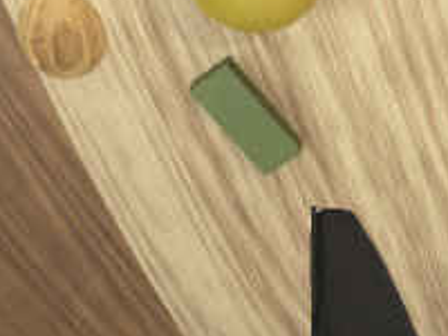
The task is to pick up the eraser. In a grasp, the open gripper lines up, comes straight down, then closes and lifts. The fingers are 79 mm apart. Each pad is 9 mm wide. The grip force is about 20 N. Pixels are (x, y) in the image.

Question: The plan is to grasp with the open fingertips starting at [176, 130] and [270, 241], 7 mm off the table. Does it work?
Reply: No.
